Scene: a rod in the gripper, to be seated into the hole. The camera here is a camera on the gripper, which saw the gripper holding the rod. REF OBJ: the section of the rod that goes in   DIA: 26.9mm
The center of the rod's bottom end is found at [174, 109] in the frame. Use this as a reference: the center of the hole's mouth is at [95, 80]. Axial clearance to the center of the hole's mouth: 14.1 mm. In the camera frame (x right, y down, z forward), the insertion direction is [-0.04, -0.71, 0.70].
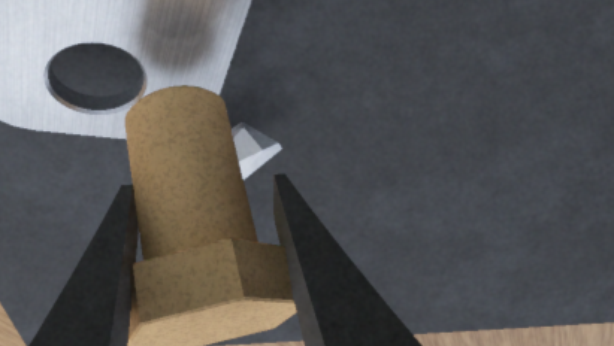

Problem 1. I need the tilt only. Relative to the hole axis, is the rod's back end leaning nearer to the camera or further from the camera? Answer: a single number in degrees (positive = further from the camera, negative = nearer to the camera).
11
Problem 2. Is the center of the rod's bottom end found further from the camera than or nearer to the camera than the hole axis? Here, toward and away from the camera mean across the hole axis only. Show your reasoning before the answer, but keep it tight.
Tip at [174, 109], hole at [95, 80]
Gap along the axis ≈ 14.1 mm
Pushed straight in, it lands at [173, 72]
Its miss has a component of 11.0 px nearer to the camera
Scale that way ≈ 2.52 px/mm
Offset = 11.0 / 2.52 = 4.4 mm
Answer: Nearer
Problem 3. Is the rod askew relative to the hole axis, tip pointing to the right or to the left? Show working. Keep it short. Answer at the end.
Tip at [174, 109]
50 mm back along its center line: [210, 300]
If it were straight, that would be at [179, 286]
The difference has a component of 35.4 px to the right
At about 4.62 px/mm, that's 35.4 / 4.62 = 7.7 mm
Its back end leans asin(7.7 / 50) = 9° that way, so its tip points to the left
Answer: Left
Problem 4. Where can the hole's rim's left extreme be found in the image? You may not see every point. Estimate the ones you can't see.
[47, 79]
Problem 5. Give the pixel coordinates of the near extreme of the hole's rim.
[95, 45]
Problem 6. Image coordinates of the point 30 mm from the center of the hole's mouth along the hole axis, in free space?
[87, 165]
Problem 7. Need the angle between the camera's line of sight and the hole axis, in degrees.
45
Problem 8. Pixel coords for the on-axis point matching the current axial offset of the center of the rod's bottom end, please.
[92, 117]
